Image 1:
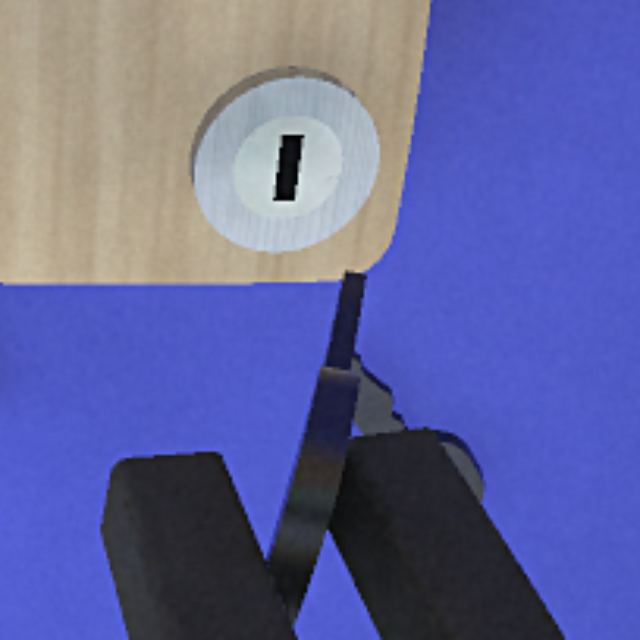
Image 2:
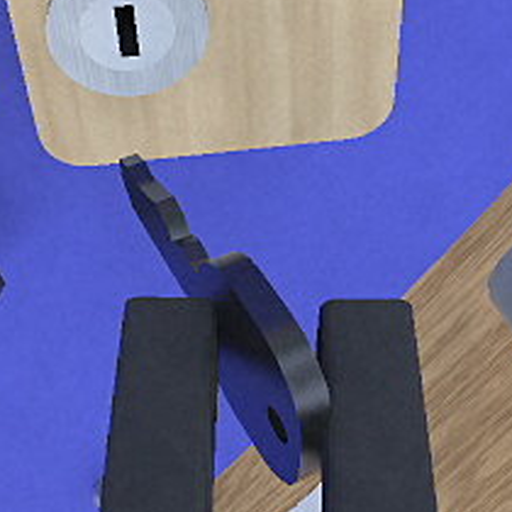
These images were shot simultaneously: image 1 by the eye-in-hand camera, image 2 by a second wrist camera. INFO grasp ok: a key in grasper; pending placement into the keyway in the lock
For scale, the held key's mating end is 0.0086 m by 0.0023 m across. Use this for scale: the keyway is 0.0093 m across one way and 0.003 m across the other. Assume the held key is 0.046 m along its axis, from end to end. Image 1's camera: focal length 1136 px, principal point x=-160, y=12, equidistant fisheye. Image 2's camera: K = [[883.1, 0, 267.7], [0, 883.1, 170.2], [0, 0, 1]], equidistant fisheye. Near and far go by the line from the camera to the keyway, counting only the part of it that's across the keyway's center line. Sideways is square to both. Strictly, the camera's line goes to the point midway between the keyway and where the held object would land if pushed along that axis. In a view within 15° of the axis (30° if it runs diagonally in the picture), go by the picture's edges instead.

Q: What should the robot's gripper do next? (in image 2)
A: Tilt the key's tail end 21° left and 3° away from the camera, pivoting on its leading end. Roll it 2° counterclockwise, as seen from its tail end. Then push it straight in.
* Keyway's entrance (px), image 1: x=288, y=168
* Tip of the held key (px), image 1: x=350, y=293
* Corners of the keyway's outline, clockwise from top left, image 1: x=281, y=134, x=303, y=134, x=294, y=200, x=273, y=200
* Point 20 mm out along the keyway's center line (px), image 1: x=327, y=247
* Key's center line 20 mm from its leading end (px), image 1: x=327, y=406
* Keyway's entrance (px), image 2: x=126, y=31
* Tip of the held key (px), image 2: x=128, y=164
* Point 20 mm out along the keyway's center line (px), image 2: x=127, y=114
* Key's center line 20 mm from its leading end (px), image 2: x=196, y=271
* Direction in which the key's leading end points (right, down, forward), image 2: [-0.47, -0.59, 0.65]
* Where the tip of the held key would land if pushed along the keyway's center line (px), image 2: x=127, y=32
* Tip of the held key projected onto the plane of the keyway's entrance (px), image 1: x=288, y=166
